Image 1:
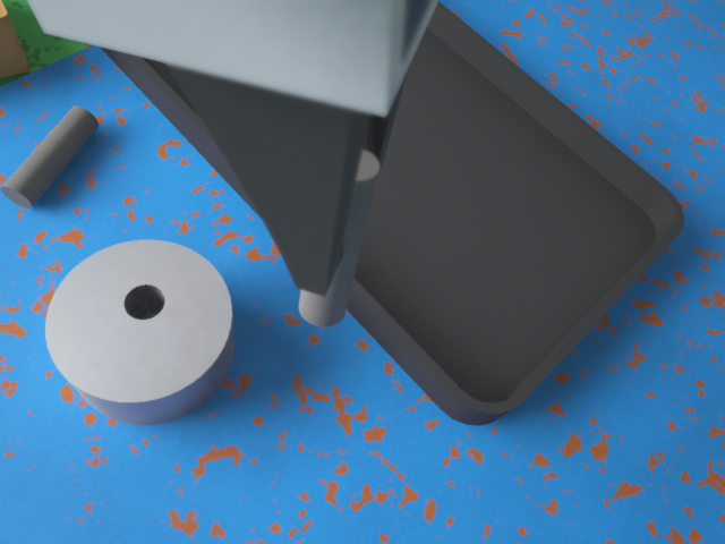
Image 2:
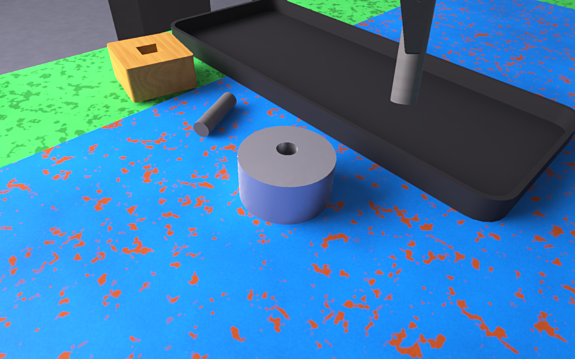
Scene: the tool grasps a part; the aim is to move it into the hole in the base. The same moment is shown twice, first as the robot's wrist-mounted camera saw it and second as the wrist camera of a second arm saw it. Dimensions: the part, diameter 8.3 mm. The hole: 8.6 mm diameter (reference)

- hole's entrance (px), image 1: [144, 302]
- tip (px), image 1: [322, 308]
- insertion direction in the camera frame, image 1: [-0.16, 0.47, 0.87]
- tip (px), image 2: [403, 101]
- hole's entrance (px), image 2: [286, 148]
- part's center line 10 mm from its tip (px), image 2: [408, 69]
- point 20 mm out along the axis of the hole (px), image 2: [289, 104]
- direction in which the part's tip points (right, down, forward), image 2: [-0.05, 0.90, 0.44]
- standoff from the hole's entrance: 29 mm
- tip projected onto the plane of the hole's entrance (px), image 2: [384, 170]
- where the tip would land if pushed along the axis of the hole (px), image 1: [308, 363]
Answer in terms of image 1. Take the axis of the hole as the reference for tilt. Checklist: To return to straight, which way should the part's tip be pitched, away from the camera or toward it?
The tip should be pitched 15.2° away from the camera.
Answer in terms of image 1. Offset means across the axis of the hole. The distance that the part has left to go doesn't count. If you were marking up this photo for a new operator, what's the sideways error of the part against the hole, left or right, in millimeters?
Right, 33 mm
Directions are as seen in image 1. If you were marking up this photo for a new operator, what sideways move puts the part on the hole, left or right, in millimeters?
Left, 33 mm
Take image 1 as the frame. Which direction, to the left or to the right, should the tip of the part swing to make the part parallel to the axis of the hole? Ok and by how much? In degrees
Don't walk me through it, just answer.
right, 3.7°
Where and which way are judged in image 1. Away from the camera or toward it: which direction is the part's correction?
Away from the camera.
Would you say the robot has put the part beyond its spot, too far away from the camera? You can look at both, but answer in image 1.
No
